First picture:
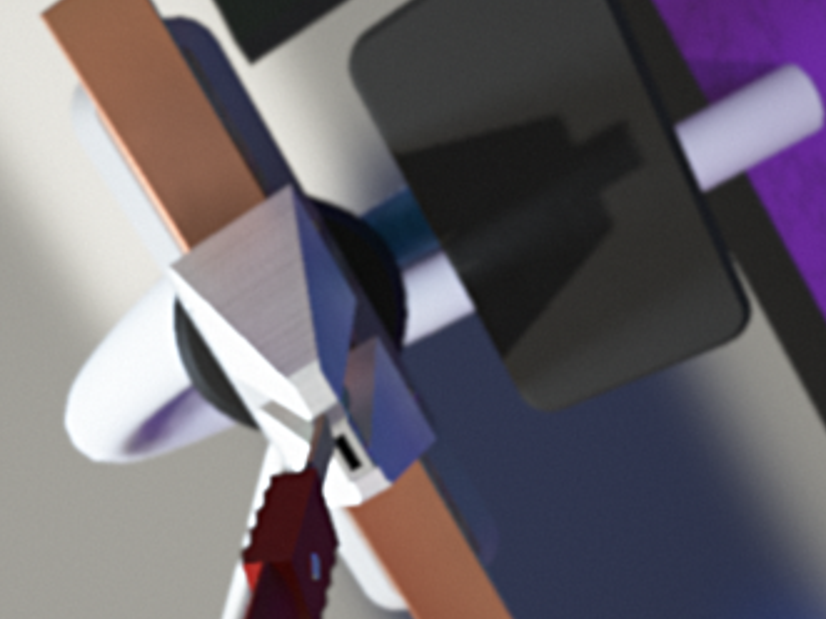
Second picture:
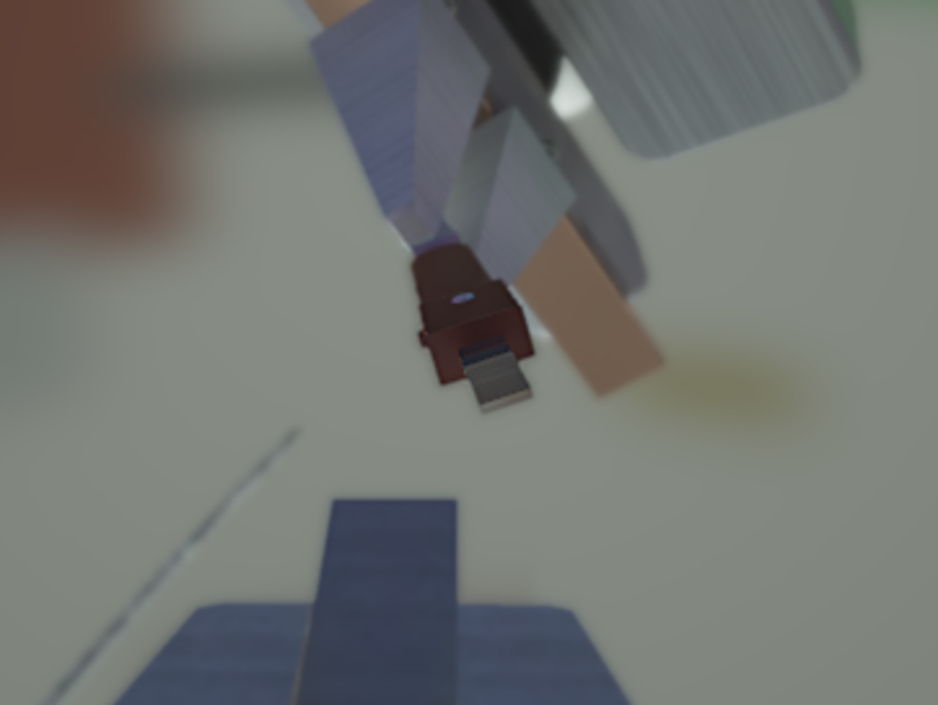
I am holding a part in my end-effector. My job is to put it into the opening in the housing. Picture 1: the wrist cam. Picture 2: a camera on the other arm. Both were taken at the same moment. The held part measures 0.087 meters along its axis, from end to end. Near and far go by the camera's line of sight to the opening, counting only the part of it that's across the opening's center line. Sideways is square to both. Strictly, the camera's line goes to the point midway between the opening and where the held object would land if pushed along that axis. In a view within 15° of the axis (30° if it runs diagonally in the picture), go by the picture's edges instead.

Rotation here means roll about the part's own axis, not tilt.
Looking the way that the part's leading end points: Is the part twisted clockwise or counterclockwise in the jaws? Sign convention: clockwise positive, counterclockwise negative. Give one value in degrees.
-19.4
